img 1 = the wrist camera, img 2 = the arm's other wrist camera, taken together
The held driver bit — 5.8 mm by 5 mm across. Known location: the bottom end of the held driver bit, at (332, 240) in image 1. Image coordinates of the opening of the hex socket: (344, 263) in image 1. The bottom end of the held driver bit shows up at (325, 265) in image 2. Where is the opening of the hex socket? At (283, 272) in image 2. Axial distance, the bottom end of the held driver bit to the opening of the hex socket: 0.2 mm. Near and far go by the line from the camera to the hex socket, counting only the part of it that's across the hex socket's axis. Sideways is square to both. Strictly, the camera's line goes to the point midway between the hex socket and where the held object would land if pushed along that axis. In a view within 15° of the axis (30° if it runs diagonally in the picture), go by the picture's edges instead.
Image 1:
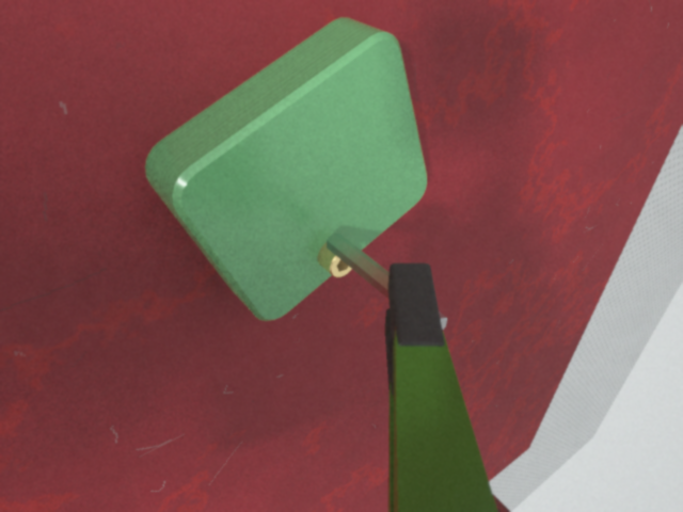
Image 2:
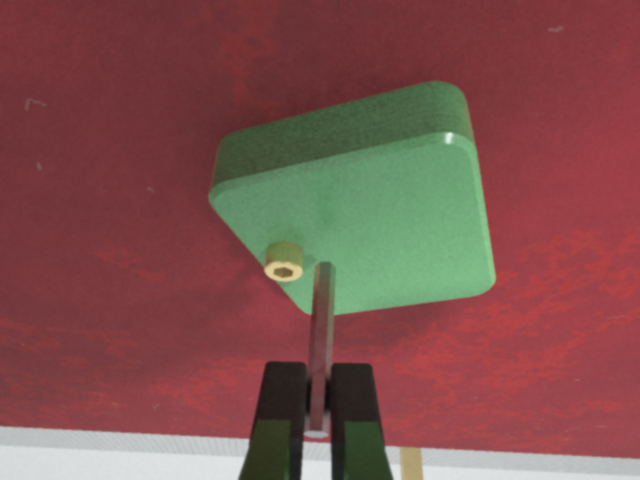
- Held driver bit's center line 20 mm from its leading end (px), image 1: (377, 276)
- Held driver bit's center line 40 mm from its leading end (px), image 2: (316, 418)
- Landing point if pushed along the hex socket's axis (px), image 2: (325, 264)
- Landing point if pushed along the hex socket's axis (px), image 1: (331, 239)

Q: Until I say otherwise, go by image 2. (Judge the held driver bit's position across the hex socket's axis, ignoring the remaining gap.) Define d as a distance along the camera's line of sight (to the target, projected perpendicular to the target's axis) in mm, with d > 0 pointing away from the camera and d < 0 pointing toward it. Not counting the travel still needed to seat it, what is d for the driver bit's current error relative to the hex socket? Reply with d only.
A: -5

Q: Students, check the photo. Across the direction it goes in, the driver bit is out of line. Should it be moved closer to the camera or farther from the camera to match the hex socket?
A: Farther

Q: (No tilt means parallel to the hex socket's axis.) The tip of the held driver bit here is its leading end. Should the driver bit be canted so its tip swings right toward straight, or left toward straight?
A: Left

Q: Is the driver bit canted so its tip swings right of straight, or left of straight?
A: Right

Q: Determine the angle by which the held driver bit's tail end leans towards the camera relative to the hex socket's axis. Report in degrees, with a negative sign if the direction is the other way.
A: -1

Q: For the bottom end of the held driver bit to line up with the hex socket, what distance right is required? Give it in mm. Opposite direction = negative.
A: -11

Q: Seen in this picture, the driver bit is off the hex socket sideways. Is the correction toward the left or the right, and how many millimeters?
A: Toward the left, 11 mm

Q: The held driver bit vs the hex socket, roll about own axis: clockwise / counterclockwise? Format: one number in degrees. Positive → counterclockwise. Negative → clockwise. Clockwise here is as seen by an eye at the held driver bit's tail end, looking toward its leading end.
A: -20

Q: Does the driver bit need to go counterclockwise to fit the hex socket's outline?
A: Yes
